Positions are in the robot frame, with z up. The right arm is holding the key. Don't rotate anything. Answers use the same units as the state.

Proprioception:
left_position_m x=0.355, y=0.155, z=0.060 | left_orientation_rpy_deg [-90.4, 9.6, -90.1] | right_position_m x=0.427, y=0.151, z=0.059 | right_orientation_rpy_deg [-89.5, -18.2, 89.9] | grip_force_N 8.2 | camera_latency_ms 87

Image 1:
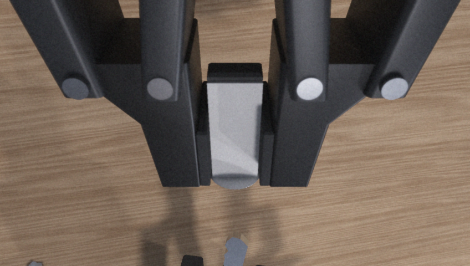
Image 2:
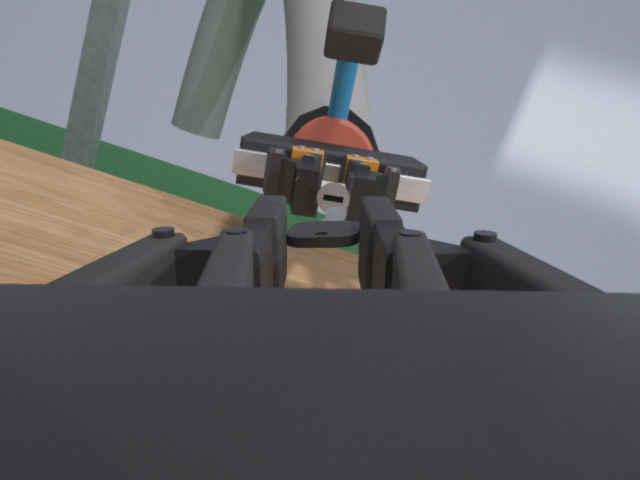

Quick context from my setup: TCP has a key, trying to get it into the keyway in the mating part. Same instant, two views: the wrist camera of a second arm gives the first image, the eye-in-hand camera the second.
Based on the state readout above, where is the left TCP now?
x=0.355, y=0.155, z=0.060

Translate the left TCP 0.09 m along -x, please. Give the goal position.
x=0.265, y=0.155, z=0.060
